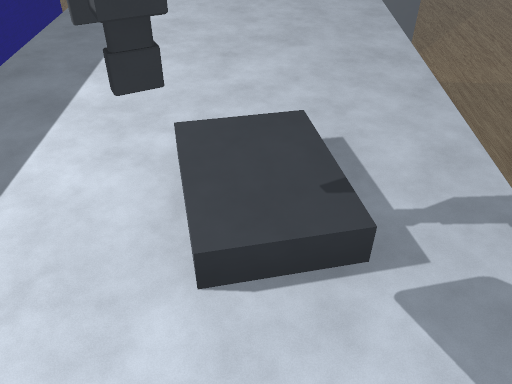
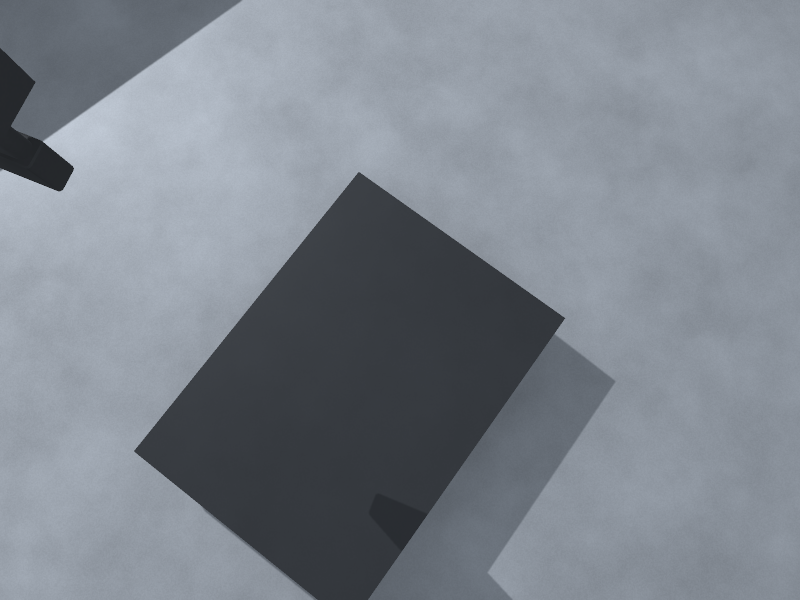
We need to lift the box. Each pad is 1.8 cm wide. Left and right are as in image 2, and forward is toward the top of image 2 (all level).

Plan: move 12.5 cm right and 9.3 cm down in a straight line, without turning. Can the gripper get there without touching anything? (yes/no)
yes
